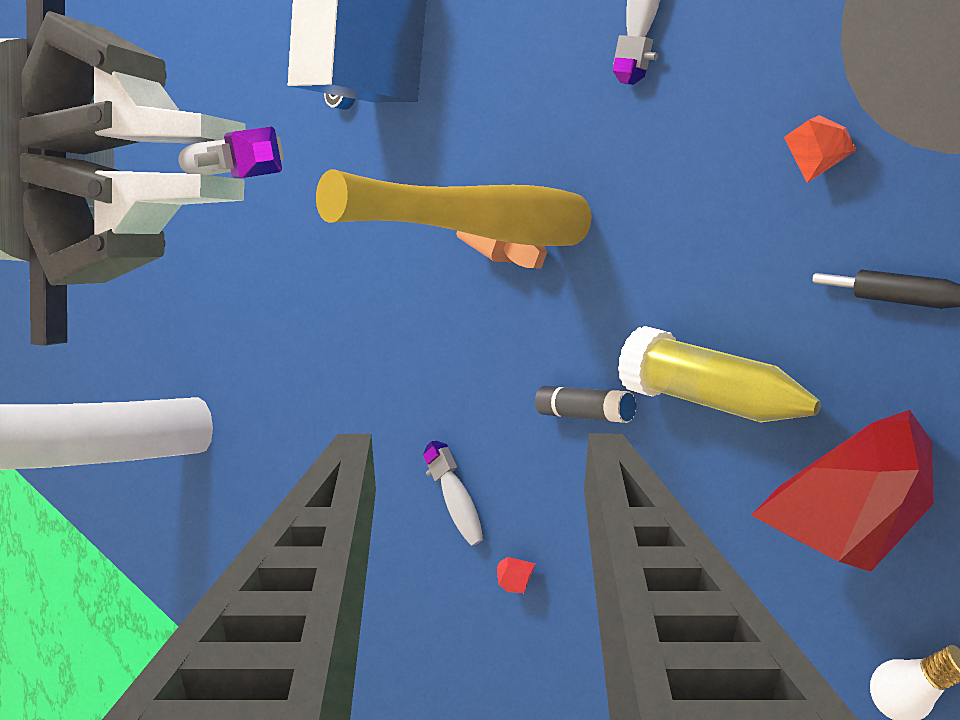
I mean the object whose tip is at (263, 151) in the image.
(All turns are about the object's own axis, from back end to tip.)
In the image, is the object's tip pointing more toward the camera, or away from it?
Toward

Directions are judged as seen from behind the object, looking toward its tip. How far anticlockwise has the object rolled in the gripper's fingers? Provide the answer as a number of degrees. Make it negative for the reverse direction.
-12.6

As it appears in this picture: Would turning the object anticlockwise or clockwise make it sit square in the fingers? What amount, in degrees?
Clockwise, 12.6 degrees

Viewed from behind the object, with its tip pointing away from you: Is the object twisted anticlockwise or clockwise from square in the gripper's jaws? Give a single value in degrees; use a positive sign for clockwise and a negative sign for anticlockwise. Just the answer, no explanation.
12.6
